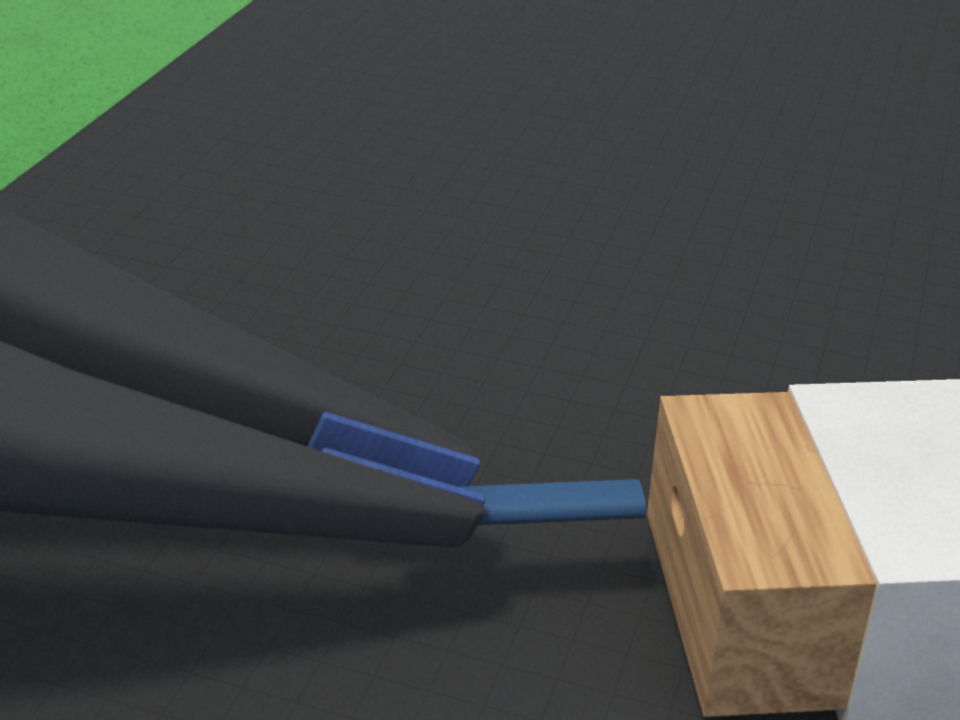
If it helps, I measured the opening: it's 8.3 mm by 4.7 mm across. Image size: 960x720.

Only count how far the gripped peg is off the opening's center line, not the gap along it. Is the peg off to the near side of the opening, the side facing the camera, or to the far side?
far
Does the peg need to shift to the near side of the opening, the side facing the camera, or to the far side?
near
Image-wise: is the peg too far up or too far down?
Too far up
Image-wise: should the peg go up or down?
Down
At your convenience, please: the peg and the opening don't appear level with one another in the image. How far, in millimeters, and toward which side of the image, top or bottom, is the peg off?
Toward the top, 2.1 mm
